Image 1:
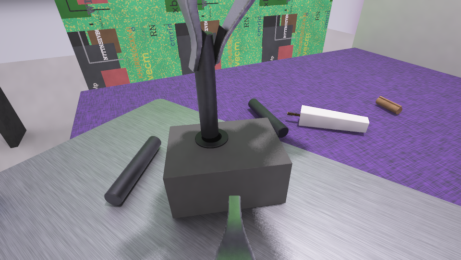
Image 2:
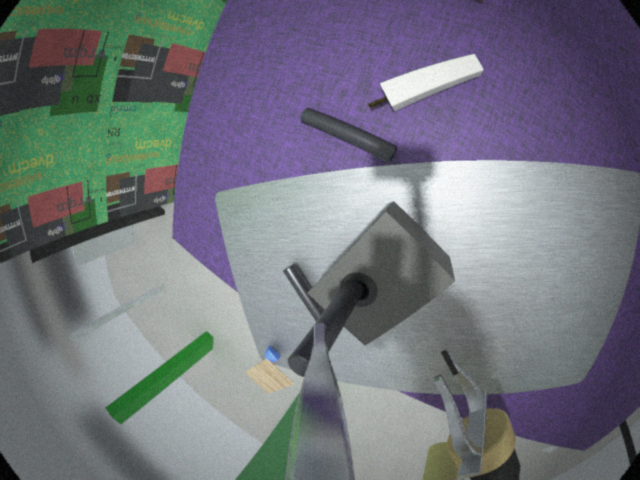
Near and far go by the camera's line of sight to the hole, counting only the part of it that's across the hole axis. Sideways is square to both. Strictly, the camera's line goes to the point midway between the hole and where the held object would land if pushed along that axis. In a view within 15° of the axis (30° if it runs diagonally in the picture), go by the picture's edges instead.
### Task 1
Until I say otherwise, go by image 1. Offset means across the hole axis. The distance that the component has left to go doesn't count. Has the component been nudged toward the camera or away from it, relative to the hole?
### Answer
Away from it
